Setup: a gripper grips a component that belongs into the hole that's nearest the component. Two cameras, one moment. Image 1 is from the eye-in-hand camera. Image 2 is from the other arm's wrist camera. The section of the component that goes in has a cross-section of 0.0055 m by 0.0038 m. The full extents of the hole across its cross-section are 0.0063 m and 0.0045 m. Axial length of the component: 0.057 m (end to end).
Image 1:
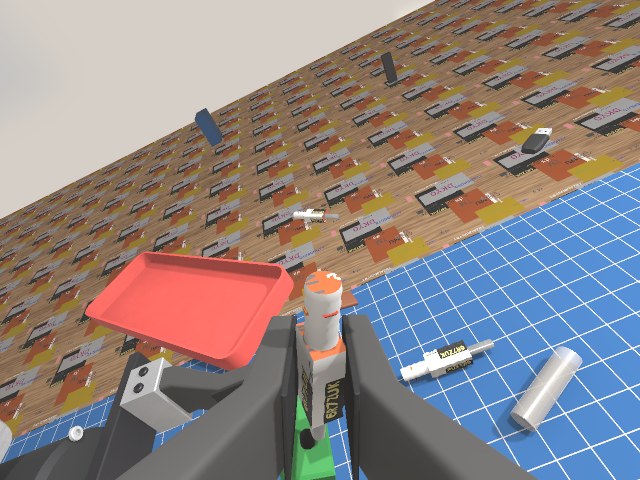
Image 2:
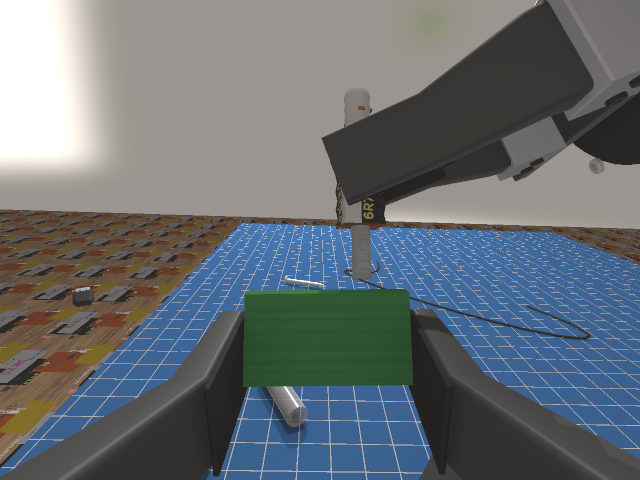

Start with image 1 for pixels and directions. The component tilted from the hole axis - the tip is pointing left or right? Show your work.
Tip at x=317, y=432
50 mm back along its center line: x=322, y=308
If it were straight, that would be at x=314, y=308
The difference has a component of 8.0 px right
At about 4.62 px/mm, that's 8.0 / 4.62 = 1.7 mm
Its tail end leans asin(1.7 / 50) = 2° that way, so its tip points left
So: Left

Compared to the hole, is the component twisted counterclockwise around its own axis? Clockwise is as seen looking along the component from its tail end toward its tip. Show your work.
Across its tip, its midline runs from x=311, y=434 to x=323, y=429
Matched to the hole, that would run from x=311, y=433 to x=323, y=431
So it's rolled about 14° counterclockwise
So: Yes

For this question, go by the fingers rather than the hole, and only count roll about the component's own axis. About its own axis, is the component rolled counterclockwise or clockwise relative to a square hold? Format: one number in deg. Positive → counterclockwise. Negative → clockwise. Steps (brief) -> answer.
Across its tip, its midline runs from x=311, y=434 to x=323, y=429
Square in the fingers, that would run from x=311, y=432 to x=323, y=432
So it's rolled about 21° counterclockwise
So: 21
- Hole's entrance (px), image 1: x=307, y=438
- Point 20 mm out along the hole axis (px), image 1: x=305, y=399
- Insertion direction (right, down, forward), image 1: [0.00, 0.83, 0.56]
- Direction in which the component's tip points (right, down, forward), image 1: [-0.03, 0.83, 0.55]
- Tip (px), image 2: x=362, y=278
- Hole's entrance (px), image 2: x=363, y=289
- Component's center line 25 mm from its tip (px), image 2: x=359, y=194
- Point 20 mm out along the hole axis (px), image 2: x=361, y=217
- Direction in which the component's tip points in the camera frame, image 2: [0.01, 0.99, -0.17]
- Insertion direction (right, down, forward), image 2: [0.01, 0.99, -0.14]
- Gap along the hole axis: 2.9 mm
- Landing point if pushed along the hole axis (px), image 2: x=362, y=289
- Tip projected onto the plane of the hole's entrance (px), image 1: x=317, y=437
